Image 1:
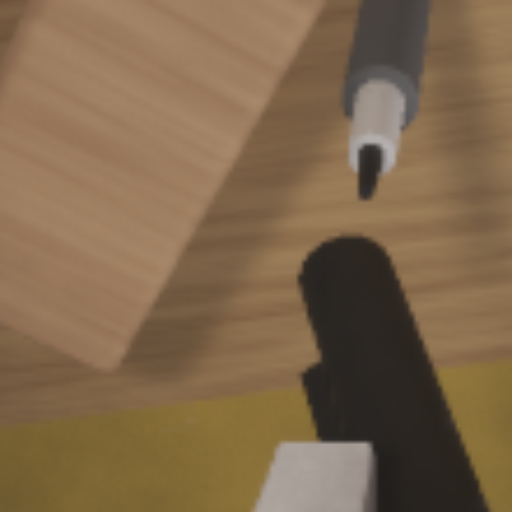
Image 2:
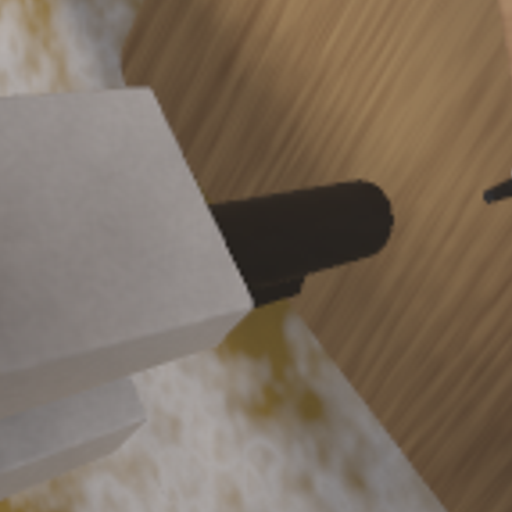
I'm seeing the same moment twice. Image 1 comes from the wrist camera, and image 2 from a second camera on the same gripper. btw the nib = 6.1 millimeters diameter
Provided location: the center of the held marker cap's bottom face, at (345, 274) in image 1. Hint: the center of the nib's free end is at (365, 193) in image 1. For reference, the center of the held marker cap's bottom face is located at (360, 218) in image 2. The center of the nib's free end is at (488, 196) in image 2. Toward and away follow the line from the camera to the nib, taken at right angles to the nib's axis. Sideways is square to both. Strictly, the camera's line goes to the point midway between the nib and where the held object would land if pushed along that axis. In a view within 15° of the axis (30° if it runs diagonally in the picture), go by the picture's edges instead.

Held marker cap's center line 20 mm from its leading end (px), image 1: (388, 397)
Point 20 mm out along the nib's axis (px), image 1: (350, 291)
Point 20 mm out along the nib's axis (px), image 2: (386, 236)
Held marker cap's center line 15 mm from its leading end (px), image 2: (288, 235)
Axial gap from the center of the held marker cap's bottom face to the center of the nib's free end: 22.1 mm
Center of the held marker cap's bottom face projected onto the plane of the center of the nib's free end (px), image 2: (474, 177)
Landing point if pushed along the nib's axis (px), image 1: (363, 166)

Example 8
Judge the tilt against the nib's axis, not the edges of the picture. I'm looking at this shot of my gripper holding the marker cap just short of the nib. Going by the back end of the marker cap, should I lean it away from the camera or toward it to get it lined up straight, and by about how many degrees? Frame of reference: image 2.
Away from the camera, 15°

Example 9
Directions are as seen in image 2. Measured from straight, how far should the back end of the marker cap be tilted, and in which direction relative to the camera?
15°, away from the camera

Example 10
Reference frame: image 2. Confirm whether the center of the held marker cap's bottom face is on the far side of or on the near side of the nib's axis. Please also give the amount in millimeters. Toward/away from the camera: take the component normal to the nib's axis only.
1.2 mm to the far side

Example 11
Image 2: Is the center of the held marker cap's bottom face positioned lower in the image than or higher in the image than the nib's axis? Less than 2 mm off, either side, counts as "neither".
Higher

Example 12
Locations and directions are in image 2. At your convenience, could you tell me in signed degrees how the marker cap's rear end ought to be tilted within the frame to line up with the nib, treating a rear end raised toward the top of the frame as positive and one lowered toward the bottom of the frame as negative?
-4°

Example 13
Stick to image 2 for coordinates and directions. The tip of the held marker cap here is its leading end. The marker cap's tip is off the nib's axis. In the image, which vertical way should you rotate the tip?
Up

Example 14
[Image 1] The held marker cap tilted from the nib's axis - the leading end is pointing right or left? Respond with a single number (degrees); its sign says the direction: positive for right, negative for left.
-16

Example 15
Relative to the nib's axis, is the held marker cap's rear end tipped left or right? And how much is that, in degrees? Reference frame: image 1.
16° right
